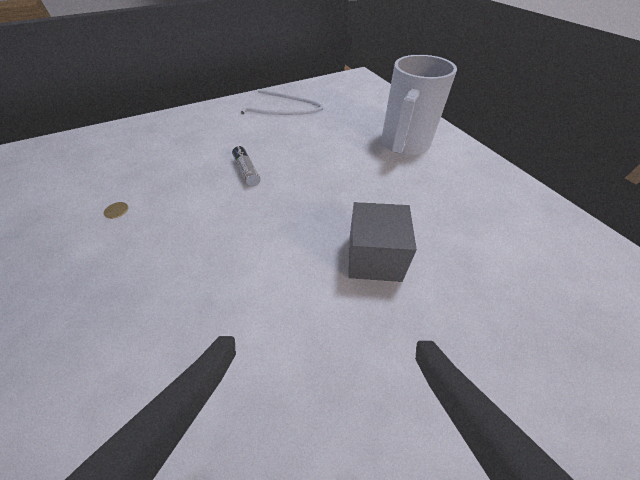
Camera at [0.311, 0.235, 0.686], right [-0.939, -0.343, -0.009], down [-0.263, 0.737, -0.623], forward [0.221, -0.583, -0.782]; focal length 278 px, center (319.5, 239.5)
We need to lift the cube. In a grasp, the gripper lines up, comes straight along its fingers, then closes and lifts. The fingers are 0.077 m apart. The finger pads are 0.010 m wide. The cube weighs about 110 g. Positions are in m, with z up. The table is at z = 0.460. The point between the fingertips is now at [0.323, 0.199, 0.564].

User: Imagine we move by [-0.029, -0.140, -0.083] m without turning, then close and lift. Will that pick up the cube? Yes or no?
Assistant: No
